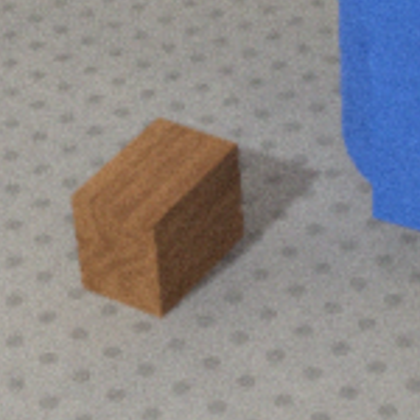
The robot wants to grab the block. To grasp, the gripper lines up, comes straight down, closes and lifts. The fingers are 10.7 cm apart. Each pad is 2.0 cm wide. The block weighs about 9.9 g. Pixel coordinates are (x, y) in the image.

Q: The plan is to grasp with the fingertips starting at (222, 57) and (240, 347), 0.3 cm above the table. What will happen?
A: It slips out as the fingers close.
